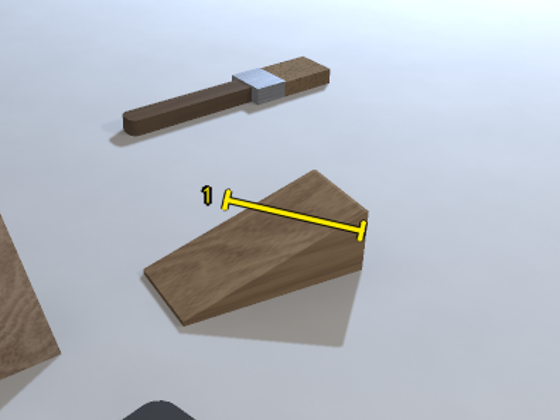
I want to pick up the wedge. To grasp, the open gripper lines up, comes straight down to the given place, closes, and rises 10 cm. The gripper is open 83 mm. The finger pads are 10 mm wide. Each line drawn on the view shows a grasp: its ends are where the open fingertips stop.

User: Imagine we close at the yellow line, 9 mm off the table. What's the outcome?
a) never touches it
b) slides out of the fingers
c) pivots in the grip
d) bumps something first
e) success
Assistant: b
